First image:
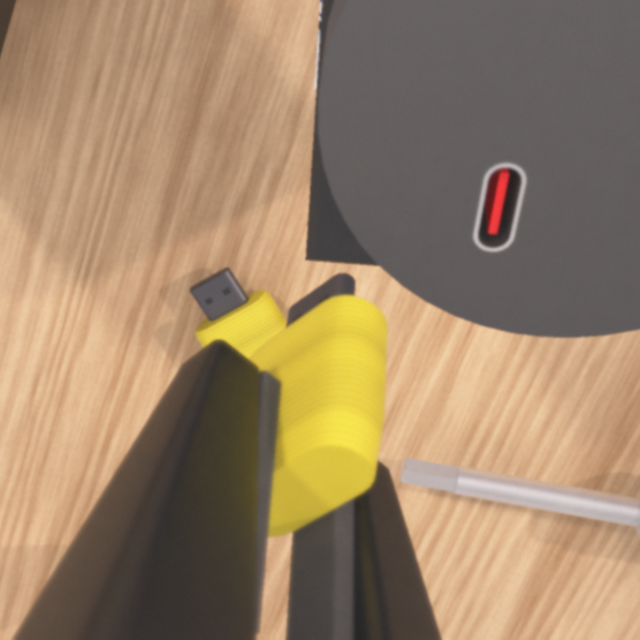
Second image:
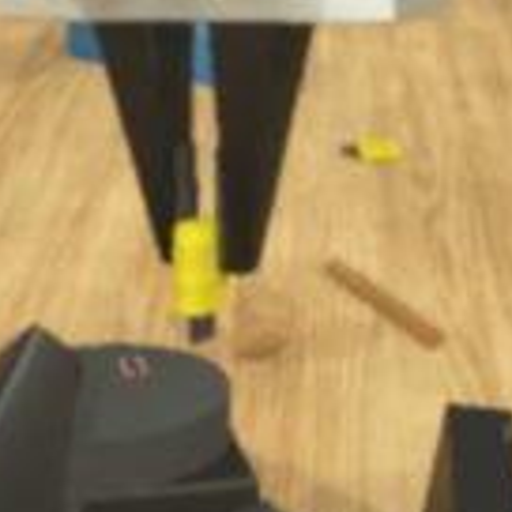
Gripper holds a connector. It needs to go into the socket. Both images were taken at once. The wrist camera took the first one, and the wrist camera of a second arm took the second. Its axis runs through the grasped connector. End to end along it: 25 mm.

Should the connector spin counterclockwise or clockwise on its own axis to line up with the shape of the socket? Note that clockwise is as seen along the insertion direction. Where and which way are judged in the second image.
Counterclockwise

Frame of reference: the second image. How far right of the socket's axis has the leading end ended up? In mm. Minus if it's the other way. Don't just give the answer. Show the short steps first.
Leading end at (202, 340), socket at (133, 366)
Gap along the axis ≈ 0.3 mm
Pushed straight in, it lands at (202, 341)
Its miss has a component of 70.0 px right
Scale that way ≈ 4.97 px/mm
Offset = 70.0 / 4.97 = 14.1 mm
Answer: +14.1

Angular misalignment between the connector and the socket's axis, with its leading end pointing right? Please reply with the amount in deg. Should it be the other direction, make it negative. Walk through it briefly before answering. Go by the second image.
Leading end at (202, 340)
20 mm back along its center line: (202, 246)
If it were straight, that would be at (200, 246)
The difference has a component of 1.8 px right
At about 4.95 px/mm, that's 1.8 / 4.95 = 0.4 mm
Its tail end leans asin(0.4 / 20) = 1° that way, so its leading end points left
Answer: -1

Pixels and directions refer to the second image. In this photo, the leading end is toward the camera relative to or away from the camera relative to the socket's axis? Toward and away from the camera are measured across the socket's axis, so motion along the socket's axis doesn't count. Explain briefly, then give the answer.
The second image: leading end at (202, 340), socket at (133, 366)
The first image: leading end at (321, 296), socket at (499, 208)
Let g be the gap along the axis, d the offset away from the second image's camera, and s the offset to the right in the second image
s ≈ 14.1 mm
In the second image it looks 4.8 mm out along the axis: 0.94 g + 0.35 d - 0.01 s = 4.8
In the first image it looks 5.5 mm out along the axis: 0.55 g + 0.76 d - 0.35 s = 5.5
Solving: g = 0.2 mm, d = 13.6 mm
Answer: Away

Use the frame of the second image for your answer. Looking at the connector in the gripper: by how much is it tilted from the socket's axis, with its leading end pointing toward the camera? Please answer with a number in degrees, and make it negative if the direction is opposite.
+1

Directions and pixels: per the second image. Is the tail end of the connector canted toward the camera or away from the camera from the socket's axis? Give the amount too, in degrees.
Away, 1°
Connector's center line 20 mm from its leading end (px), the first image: (304, 447)
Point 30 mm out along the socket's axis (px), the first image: (538, 446)
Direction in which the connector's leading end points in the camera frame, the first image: [0.05, -0.63, 0.78]
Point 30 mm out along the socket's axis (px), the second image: (127, 214)
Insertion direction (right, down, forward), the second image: [0.01, 0.95, 0.32]
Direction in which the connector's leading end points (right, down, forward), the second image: [-0.01, 0.96, 0.29]
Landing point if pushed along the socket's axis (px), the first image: (321, 294)
